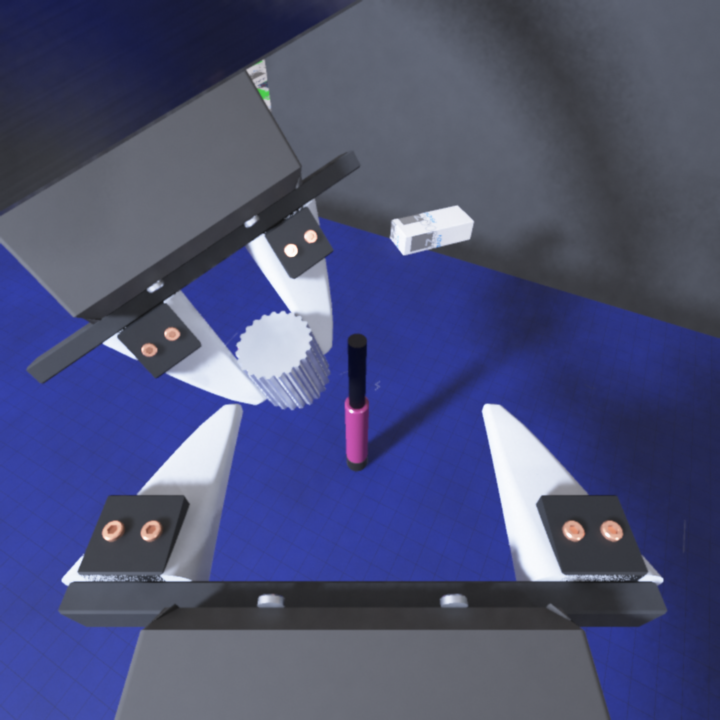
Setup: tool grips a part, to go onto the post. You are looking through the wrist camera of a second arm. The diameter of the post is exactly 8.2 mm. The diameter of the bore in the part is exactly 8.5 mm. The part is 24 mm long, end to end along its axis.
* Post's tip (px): (357, 340)
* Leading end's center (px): (296, 377)
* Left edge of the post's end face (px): (347, 341)
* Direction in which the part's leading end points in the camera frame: [0.19, 0.49, 0.85]
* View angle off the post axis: 43°
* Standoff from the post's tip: 4.6 mm
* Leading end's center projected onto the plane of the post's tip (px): (297, 385)
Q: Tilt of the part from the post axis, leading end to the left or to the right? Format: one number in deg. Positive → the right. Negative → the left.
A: 12
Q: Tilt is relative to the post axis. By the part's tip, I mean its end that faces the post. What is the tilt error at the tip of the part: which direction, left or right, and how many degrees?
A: Right, 12°
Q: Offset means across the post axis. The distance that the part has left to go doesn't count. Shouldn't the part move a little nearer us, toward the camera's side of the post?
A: No
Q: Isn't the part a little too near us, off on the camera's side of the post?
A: Yes
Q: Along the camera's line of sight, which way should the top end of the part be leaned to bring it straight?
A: Away from the camera
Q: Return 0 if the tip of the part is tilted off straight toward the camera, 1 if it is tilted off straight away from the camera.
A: 1
